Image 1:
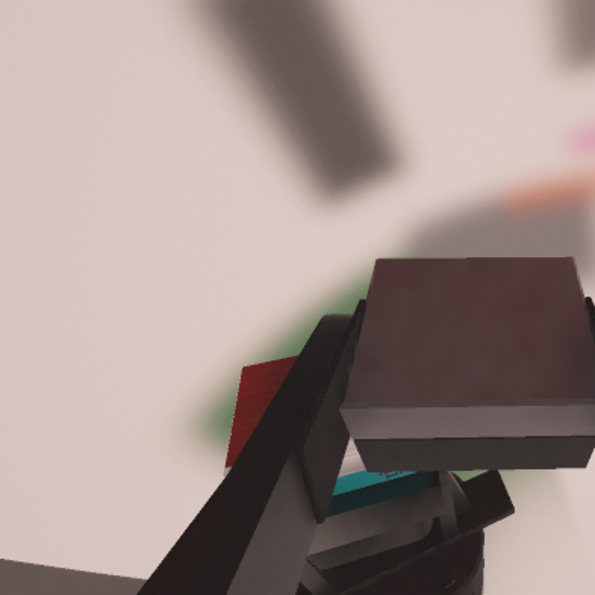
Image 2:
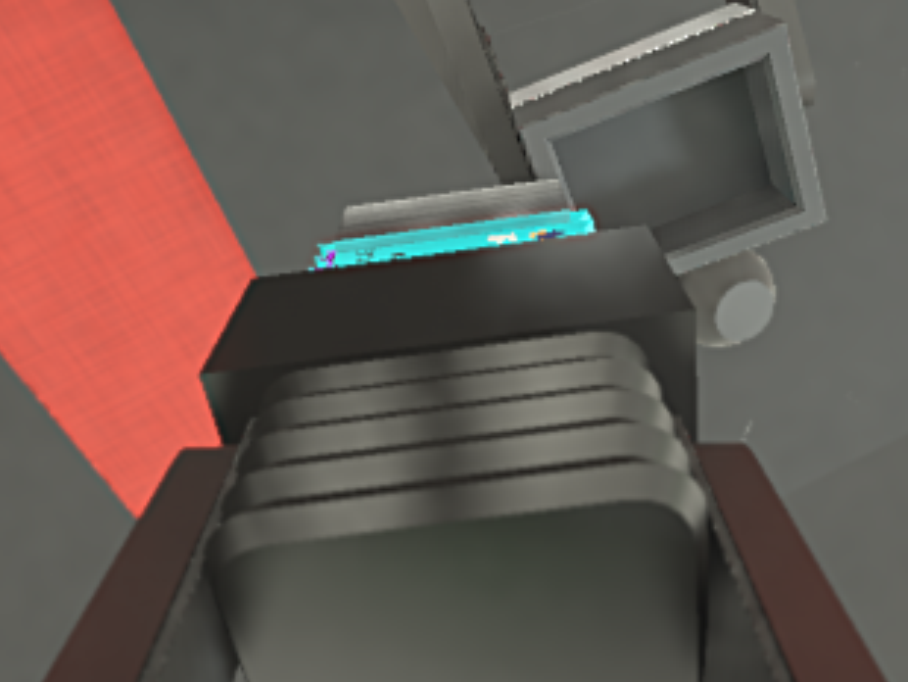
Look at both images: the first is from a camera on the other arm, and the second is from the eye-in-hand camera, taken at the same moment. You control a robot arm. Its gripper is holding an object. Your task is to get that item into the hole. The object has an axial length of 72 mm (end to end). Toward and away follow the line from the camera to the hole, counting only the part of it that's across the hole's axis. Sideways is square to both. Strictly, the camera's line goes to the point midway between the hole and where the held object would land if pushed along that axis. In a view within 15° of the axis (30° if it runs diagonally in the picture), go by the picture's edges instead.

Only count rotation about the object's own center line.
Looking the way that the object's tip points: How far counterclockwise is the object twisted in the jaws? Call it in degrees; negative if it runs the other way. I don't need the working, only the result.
+8
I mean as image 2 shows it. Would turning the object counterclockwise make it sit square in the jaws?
No
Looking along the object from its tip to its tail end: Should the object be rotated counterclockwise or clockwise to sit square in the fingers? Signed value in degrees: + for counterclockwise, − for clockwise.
+8
